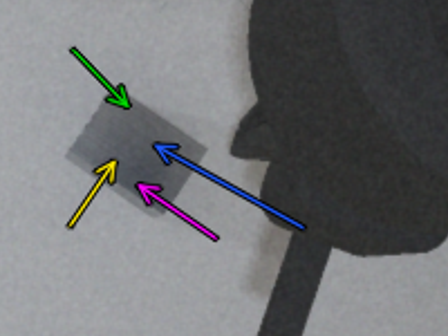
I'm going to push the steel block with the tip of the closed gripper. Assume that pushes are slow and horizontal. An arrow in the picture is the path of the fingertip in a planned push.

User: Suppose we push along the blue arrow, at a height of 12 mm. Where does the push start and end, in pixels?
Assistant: From (303, 227) to (156, 146)

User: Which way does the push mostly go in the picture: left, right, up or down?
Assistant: left

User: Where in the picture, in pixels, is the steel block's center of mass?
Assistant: (134, 153)

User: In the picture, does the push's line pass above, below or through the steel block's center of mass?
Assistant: Above it

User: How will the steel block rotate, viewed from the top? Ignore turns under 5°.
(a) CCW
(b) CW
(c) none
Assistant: a
